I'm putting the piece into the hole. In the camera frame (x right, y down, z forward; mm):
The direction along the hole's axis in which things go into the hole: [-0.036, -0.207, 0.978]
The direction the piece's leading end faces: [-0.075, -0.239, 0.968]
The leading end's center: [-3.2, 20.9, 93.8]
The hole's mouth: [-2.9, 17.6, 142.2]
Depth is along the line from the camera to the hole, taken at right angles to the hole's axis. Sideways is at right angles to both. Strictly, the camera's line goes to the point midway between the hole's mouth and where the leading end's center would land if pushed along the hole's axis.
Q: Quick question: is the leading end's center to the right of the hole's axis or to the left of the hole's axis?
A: Left

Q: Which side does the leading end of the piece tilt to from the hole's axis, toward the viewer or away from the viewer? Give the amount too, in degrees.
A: Toward, 2 degrees

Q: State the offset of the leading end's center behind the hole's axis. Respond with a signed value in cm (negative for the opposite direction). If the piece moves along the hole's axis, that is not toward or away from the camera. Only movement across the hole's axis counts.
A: -0.7

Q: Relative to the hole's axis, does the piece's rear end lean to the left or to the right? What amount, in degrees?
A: Right, 2 degrees
